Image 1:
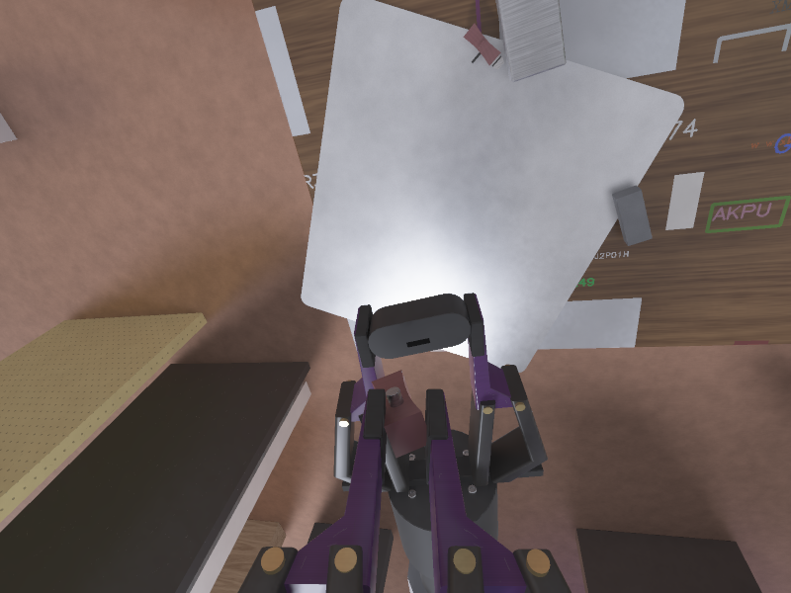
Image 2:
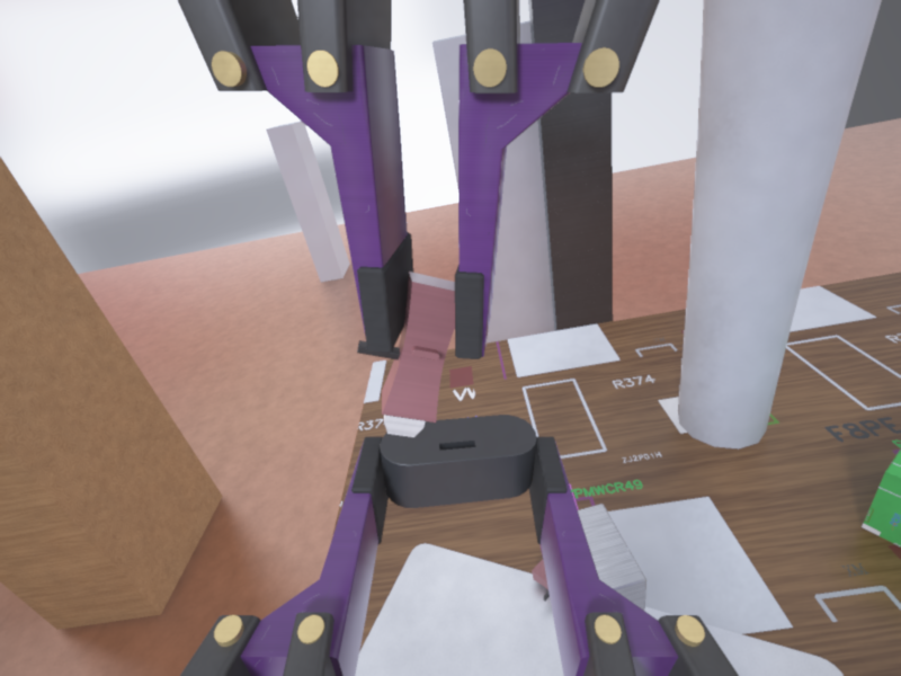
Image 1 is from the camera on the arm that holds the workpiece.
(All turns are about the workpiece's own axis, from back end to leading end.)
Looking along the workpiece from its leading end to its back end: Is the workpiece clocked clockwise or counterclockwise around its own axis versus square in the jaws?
clockwise
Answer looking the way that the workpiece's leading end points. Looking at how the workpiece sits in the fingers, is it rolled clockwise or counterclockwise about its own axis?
counterclockwise
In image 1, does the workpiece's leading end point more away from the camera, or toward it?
away
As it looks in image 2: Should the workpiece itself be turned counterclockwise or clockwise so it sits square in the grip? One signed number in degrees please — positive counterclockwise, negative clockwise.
-17.9
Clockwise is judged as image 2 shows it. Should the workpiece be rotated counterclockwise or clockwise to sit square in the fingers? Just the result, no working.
clockwise
